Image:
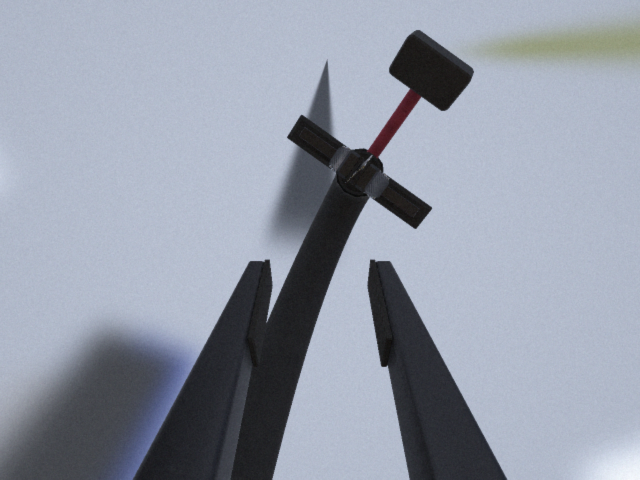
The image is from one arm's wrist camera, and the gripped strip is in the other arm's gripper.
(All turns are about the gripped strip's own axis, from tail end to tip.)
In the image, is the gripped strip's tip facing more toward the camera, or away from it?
Toward

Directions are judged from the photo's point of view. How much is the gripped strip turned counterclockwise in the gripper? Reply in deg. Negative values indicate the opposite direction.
-12.5

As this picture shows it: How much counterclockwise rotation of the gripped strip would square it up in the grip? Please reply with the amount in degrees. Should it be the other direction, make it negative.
12.5
